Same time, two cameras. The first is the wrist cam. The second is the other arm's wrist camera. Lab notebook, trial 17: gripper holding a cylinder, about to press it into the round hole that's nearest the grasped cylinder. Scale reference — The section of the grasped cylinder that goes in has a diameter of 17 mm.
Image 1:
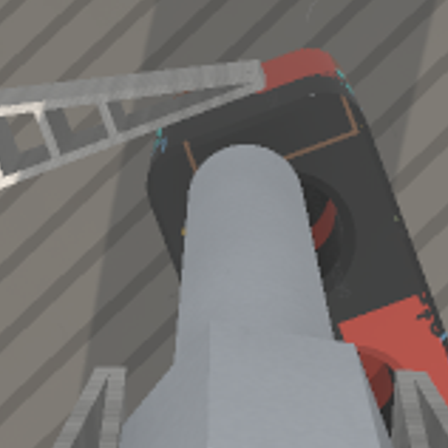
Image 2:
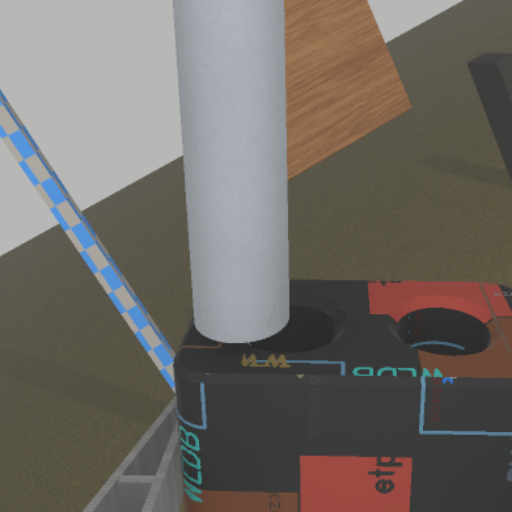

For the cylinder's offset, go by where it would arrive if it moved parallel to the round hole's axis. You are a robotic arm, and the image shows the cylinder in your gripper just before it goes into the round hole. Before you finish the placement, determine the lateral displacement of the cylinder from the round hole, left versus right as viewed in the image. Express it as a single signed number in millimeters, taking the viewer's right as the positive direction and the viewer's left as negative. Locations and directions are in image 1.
-5 mm
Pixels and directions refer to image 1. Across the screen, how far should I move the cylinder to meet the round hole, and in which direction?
5 mm to the right
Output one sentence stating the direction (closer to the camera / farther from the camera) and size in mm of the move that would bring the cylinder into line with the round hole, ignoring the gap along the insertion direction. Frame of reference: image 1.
Move it 7 mm farther from the camera.
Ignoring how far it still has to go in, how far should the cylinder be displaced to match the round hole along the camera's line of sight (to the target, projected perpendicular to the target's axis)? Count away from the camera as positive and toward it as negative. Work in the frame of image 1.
+7 mm
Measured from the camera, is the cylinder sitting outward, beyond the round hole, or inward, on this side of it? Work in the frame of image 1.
Inward
